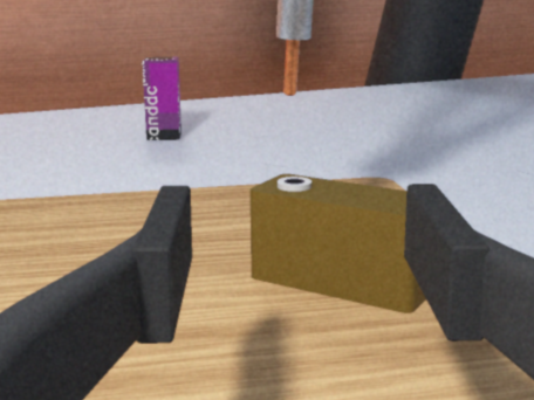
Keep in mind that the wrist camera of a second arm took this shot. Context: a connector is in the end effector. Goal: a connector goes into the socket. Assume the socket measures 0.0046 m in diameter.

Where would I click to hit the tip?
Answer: (289, 94)

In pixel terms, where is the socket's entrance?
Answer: (294, 181)

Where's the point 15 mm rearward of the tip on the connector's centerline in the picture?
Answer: (292, 46)

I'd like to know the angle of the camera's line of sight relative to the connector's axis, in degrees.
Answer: 76

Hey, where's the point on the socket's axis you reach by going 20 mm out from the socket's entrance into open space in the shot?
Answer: (294, 120)

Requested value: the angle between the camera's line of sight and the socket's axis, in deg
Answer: 74

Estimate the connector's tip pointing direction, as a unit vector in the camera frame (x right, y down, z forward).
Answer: [-0.05, 0.94, 0.35]

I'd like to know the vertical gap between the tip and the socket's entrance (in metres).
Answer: 0.0282

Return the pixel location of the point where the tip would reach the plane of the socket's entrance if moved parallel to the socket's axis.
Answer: (289, 182)

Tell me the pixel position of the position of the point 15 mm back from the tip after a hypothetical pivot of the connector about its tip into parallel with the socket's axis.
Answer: (289, 46)

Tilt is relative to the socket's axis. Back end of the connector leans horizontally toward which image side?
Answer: Right

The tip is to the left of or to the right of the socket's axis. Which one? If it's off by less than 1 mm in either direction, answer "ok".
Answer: Left

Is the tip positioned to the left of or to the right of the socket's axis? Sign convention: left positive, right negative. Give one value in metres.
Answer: +0.0015

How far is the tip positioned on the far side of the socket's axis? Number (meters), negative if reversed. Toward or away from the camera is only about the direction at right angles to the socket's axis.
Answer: -0.0011

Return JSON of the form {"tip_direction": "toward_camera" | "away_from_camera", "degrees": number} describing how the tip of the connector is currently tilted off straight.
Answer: {"tip_direction": "away_from_camera", "degrees": 4}
